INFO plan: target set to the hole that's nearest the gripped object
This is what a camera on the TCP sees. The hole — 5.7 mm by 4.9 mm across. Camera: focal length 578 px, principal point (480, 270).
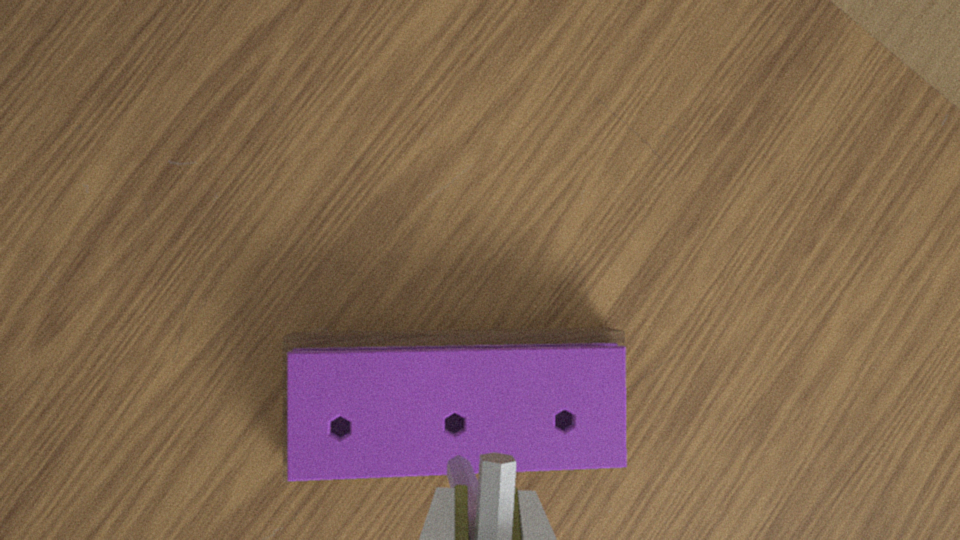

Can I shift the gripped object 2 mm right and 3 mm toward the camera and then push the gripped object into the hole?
Not yet. Swing the gripped object's rear end 2 deg left, pivoting on its tip. Roll it 4 deg counterclockwise, as seen from its rear end. Then make that move, and slide it straight in.
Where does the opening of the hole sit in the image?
(454, 424)
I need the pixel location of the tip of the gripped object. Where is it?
(458, 466)
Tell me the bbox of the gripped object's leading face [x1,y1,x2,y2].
[446, 454, 469, 479]
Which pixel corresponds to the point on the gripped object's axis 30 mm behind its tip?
(479, 529)
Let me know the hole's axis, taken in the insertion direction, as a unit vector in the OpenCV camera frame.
[-0.11, 0.02, 0.99]
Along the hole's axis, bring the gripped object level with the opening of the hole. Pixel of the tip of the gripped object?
(451, 438)
